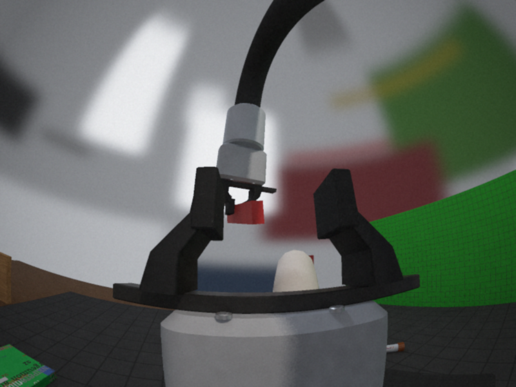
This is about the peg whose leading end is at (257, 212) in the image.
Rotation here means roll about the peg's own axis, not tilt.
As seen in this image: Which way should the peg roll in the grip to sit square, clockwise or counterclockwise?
clockwise

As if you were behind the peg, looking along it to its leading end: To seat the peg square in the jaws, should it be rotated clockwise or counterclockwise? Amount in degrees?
counterclockwise, 10 degrees

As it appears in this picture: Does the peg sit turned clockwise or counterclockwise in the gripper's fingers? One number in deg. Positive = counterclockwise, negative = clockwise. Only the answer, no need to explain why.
+10
